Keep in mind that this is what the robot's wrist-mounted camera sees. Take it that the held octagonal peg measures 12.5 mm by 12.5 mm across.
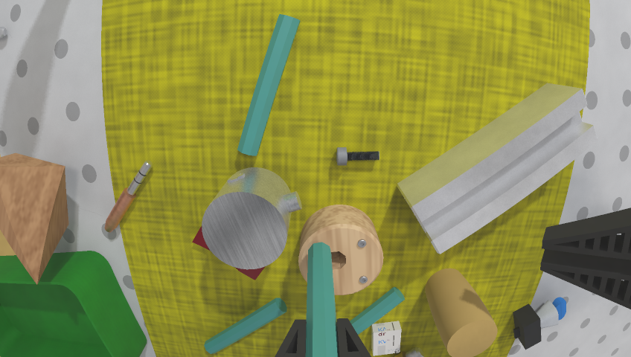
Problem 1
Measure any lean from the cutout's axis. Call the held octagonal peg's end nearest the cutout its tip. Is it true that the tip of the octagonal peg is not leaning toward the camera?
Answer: No

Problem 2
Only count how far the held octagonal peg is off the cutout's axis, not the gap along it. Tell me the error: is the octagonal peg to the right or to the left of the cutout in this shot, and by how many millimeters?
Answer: To the left, 9 millimeters

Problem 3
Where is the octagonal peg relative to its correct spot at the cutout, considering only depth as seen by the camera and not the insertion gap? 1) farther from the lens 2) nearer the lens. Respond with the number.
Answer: 2

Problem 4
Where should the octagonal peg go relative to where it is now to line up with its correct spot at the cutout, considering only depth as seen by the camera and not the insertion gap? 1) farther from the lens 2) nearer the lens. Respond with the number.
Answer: 1

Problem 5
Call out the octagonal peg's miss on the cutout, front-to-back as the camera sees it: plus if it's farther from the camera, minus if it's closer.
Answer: -12 mm
